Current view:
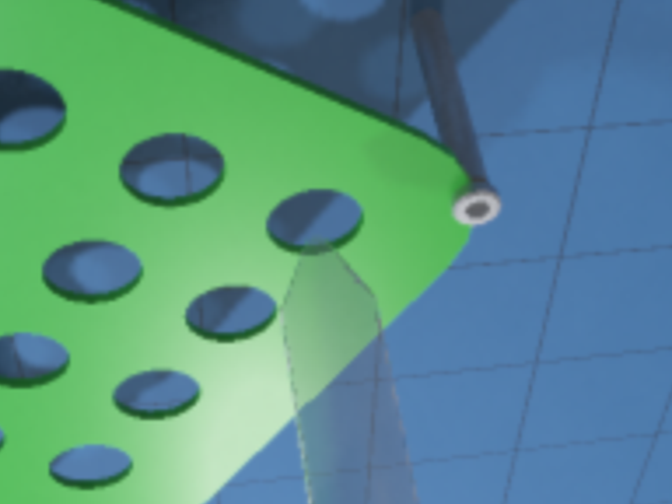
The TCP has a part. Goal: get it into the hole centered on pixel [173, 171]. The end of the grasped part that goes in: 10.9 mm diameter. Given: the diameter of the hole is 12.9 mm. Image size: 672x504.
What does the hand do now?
Move the part 15.4 mm left and 3.8 mm away from the camera. Then slide it straight in.
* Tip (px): x=316, y=244
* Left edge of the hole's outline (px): x=119, y=178
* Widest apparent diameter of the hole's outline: 107 px
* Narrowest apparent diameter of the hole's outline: 74 px
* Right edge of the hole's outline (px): x=225, y=164
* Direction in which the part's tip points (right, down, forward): [-0.19, -0.82, 0.55]
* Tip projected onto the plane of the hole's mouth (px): x=296, y=133
